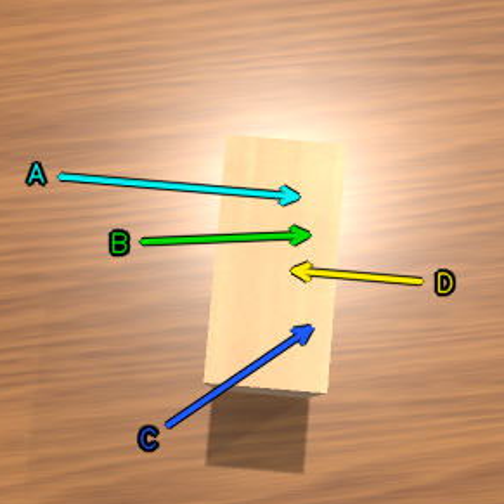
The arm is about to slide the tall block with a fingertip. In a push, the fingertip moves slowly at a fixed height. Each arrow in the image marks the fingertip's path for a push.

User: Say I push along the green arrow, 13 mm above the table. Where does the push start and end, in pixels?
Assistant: From (142, 241) to (306, 234)

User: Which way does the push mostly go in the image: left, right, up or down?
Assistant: right

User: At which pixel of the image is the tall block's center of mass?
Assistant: (273, 284)

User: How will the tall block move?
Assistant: It slides, and turns clockwise by about 45° (seen from above).
